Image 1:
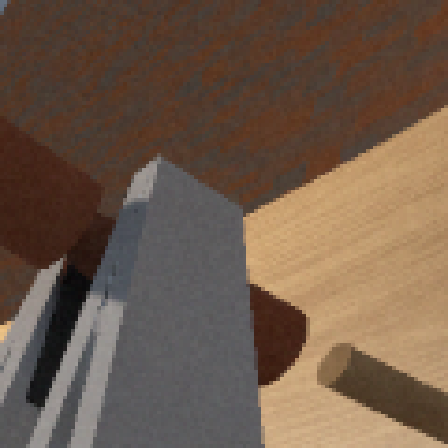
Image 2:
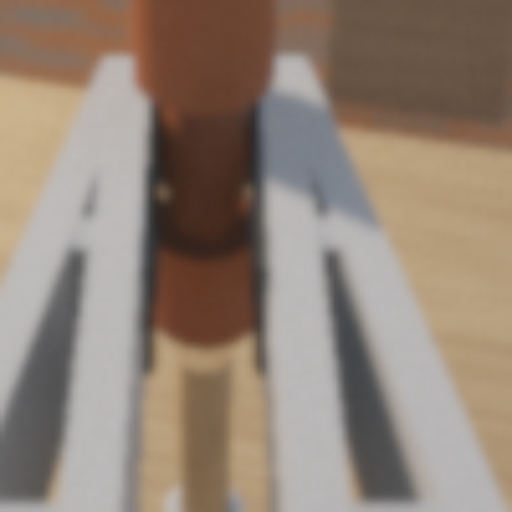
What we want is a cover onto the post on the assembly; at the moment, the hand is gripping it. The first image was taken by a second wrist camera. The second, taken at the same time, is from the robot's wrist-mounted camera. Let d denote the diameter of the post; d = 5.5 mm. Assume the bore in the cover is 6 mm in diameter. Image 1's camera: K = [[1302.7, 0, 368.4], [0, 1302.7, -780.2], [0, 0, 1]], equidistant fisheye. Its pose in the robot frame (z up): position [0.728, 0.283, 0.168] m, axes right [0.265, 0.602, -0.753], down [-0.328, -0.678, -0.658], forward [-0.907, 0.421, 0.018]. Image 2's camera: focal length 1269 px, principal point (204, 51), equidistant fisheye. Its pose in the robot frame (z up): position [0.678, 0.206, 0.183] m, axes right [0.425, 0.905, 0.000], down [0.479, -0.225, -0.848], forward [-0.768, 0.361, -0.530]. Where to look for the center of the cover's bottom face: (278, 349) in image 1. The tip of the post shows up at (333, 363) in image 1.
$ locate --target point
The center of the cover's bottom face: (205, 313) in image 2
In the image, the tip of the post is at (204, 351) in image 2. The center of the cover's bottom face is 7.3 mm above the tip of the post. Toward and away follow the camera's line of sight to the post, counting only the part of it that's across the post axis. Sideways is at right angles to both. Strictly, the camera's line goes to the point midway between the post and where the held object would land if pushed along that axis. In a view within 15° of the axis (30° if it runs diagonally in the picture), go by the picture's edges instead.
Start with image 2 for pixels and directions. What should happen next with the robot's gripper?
Shift the cover 2.2 mm to the far side. Then push it straight on.
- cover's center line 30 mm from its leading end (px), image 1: (33, 203)
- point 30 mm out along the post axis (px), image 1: (98, 228)
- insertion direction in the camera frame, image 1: [0.75, 0.66, -0.02]
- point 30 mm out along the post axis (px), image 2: (203, 92)
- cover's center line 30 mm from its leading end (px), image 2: (203, 30)
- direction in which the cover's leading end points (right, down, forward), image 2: [0.00, 0.85, 0.53]
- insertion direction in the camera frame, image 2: [0.00, 0.85, 0.53]
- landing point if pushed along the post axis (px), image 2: (205, 367)
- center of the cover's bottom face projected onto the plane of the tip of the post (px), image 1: (333, 378)
